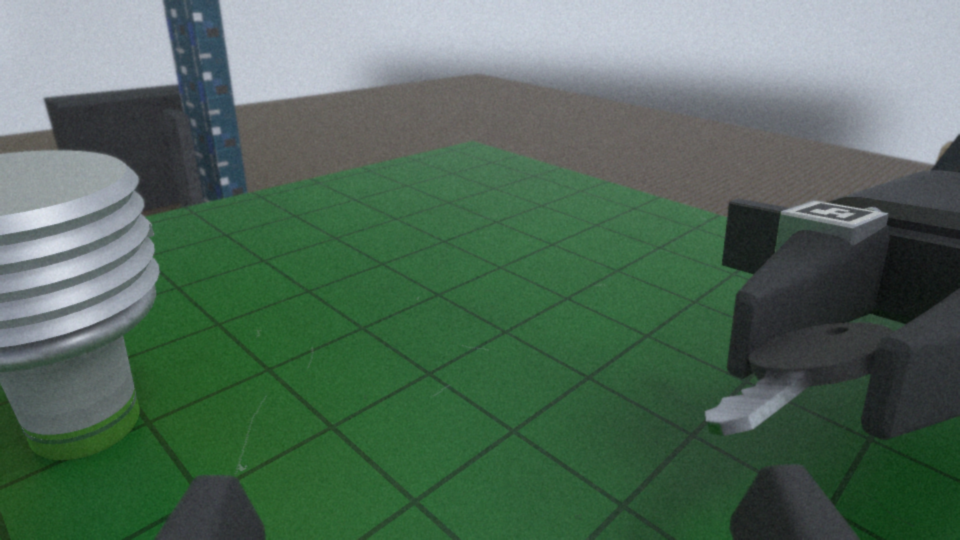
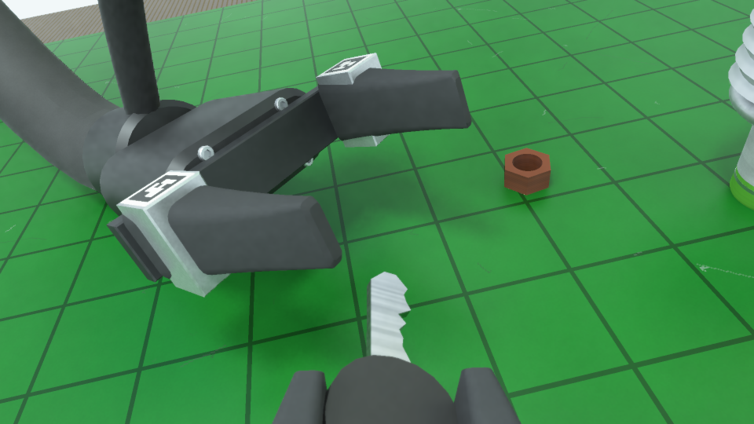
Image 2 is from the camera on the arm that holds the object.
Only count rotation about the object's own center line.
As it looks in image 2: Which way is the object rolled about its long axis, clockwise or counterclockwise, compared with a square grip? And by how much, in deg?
Clockwise, 23°

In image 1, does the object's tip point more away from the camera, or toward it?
Toward

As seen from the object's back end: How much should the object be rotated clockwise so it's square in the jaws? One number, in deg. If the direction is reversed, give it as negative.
-23

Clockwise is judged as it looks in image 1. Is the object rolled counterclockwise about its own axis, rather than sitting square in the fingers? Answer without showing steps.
Yes
